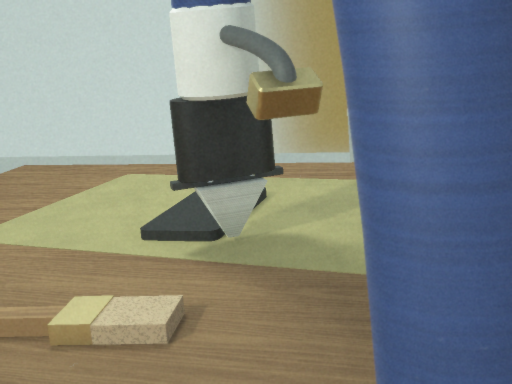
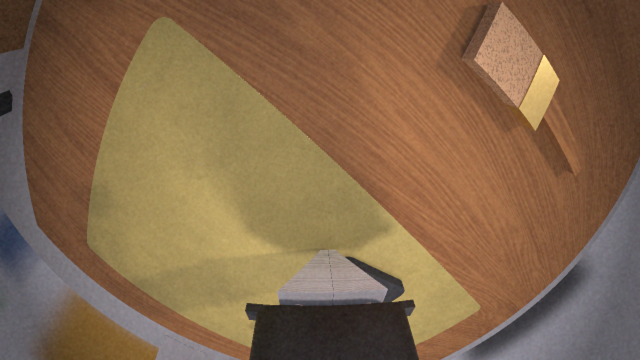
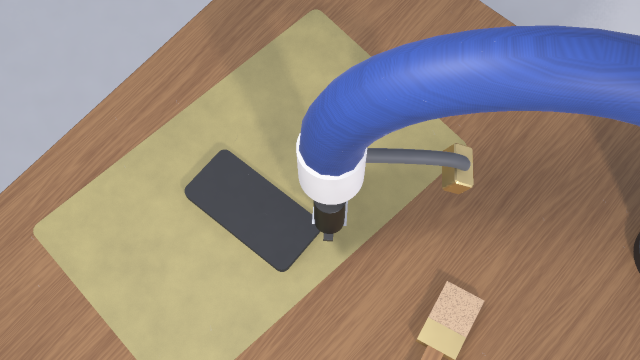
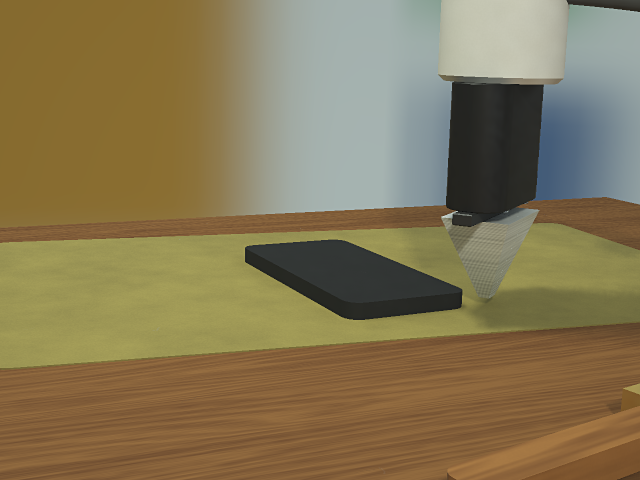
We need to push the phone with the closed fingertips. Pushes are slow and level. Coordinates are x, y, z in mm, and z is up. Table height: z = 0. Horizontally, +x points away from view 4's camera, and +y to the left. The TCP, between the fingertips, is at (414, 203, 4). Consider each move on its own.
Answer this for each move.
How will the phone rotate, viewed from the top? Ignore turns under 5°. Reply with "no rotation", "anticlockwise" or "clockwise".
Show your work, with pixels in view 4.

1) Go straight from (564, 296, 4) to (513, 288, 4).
Center of mass: (344, 274)
Path: (316, 237) to (328, 253)
The line of the push goes through the center of mass.
That leaves almost no lever to turn it.
Answer: no rotation

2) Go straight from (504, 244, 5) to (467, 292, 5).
Center of mass: (344, 274)
Path: (397, 257) to (322, 268)
Looking along the push, its line passes 16 mm right of the center of mass.
Pushing on the right turns it counterclockwise.
Answer: anticlockwise
